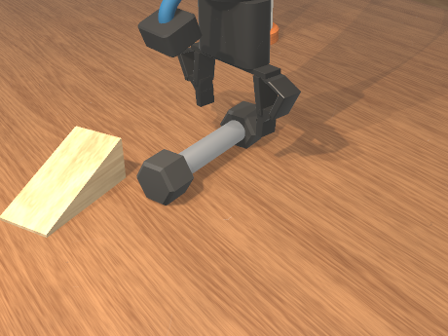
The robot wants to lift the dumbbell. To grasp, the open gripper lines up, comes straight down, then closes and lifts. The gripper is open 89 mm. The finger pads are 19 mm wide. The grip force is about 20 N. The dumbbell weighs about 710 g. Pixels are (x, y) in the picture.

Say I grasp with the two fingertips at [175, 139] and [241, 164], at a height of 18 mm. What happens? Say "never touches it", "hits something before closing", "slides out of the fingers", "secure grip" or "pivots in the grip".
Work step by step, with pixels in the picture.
Way in: clear.
The fingers overlap it by 14 mm from their tips.
Width at the pads: 24 mm
Once gripped, the pads press on it head-on.
Weight: about 710 g
Center of mass: [208, 148], 2 mm horizontally from the middle of where it's gripped
The pads can hold that.
Answer: secure grip
